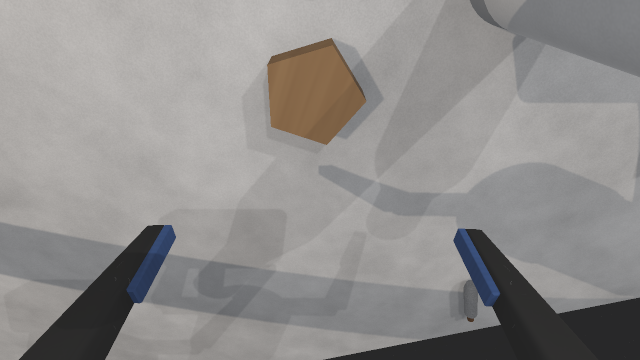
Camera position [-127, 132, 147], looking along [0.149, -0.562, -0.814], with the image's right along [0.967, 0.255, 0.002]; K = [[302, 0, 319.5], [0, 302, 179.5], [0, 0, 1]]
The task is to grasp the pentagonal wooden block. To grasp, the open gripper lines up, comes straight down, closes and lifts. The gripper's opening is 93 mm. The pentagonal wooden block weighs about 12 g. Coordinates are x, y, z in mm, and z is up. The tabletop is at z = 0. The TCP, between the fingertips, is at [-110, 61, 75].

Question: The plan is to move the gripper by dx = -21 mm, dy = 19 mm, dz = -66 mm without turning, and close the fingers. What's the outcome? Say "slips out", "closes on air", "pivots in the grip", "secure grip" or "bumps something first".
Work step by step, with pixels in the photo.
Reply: Open fingertips: [181, 91] and [382, 94]
Their height above the table: 9 mm
Way in: clear.
The fingers overlap it by 6 mm from their tips.
Width at the pads: 43 mm
Once gripped, the pads press on it head-on.
Weight: about 12 g
Center of mass: [313, 93], 2 mm horizontally from the middle of where it's gripped
The pads can hold that.
Answer: secure grip

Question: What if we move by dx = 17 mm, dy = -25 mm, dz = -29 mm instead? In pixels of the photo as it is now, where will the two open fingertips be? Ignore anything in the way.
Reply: [238, 229] and [438, 231]

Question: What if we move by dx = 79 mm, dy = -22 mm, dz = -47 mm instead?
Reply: [361, 221] and [533, 224]

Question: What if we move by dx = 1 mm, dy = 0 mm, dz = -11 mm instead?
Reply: [188, 208] and [444, 211]

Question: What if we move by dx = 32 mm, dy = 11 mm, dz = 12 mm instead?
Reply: [269, 254] and [582, 257]

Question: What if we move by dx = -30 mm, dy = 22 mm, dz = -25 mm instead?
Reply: [111, 118] and [383, 122]

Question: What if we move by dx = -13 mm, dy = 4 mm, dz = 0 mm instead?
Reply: [132, 213] and [425, 217]
